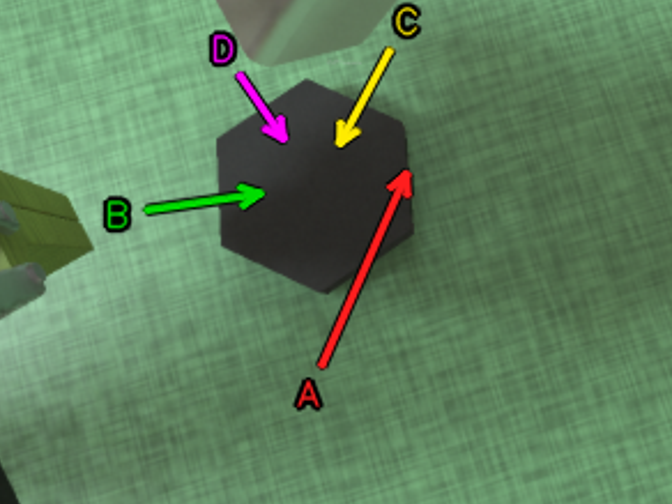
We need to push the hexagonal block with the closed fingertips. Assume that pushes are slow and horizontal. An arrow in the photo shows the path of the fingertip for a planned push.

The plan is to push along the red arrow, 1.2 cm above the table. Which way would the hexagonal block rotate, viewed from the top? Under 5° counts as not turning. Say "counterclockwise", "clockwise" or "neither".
counterclockwise
